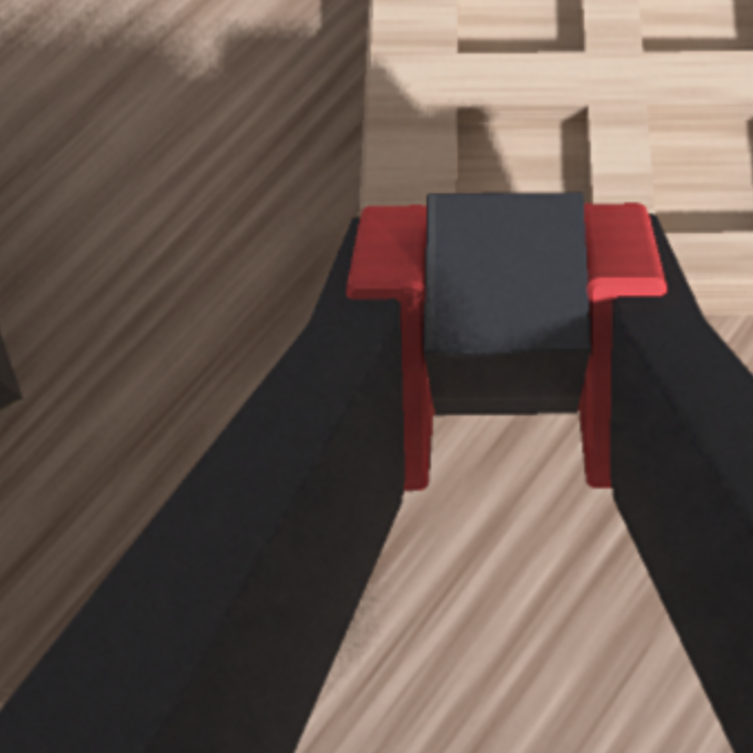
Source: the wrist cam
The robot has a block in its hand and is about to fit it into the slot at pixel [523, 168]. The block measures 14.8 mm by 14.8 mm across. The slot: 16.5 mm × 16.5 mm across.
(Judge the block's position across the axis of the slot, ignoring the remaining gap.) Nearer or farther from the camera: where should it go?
farther

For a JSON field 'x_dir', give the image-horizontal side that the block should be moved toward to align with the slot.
right
